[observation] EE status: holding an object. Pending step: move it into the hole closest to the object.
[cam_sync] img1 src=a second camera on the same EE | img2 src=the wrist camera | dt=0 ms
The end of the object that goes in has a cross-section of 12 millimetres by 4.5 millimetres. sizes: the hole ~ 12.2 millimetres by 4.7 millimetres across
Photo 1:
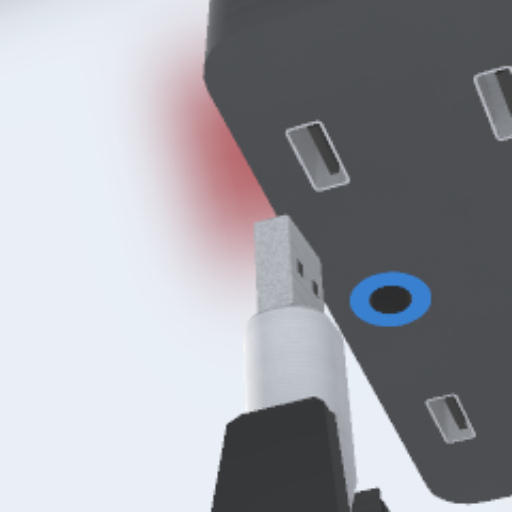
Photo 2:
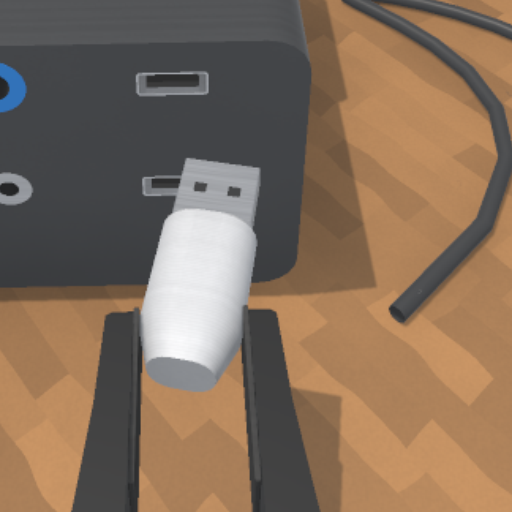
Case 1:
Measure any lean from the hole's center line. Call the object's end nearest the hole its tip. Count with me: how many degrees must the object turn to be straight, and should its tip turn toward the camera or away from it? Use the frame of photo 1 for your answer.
11 degrees, away from the camera.
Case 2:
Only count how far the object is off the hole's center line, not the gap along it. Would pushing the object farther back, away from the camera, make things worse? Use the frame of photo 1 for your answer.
No
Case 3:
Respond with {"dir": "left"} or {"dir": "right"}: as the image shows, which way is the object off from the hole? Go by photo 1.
{"dir": "left"}
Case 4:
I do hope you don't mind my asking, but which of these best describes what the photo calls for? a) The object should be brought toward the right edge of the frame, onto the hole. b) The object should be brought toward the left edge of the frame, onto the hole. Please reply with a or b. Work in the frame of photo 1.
a
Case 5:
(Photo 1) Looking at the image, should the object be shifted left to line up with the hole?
No
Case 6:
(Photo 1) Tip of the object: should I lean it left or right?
Right.
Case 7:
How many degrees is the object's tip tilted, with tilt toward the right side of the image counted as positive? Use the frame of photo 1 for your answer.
-3°
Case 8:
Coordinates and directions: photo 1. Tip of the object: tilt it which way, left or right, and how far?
3° to the right
